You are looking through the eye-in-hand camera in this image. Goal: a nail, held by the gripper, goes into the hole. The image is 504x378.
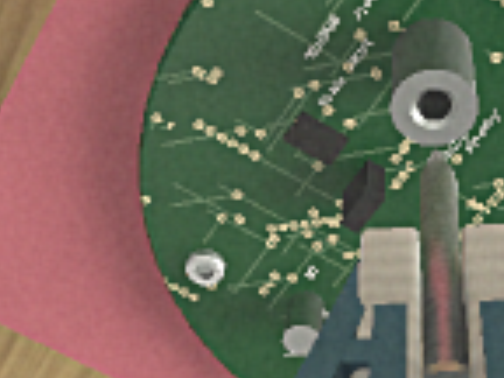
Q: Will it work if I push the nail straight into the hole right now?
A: Yes. It's lined up and straight, so guide it straight in.

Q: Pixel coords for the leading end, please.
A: x=436, y=151

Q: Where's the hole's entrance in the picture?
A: x=434, y=108

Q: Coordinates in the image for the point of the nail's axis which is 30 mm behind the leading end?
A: x=444, y=325

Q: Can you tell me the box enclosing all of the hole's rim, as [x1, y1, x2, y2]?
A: [416, 93, 451, 123]

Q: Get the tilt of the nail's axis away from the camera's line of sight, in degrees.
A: 30.4°

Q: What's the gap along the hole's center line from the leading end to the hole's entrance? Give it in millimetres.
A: 10.0 mm

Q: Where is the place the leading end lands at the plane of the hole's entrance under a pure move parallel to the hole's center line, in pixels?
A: x=434, y=108

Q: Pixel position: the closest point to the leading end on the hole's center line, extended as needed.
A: x=435, y=151

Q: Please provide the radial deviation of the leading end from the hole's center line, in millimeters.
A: 0.1 mm

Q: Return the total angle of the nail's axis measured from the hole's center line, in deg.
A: 0.2°
